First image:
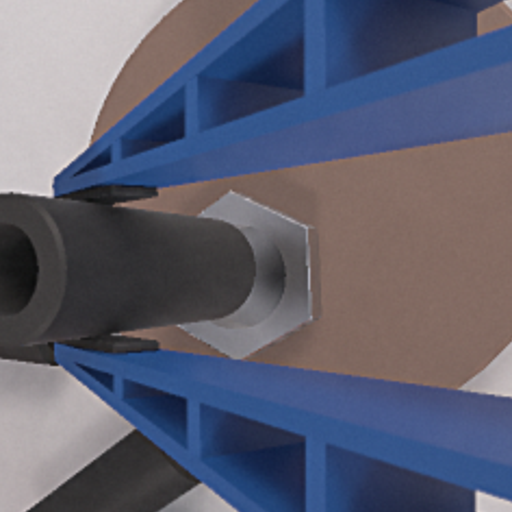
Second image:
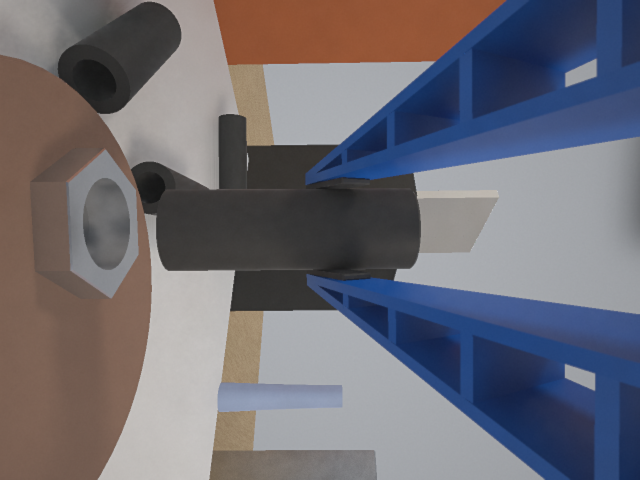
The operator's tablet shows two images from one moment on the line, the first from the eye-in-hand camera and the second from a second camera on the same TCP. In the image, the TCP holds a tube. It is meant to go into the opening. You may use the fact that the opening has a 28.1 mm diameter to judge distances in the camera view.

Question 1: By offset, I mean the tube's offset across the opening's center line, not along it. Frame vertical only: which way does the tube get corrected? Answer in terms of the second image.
Toward the top
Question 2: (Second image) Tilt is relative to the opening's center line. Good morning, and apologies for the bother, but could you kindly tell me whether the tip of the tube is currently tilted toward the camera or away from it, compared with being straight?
Toward
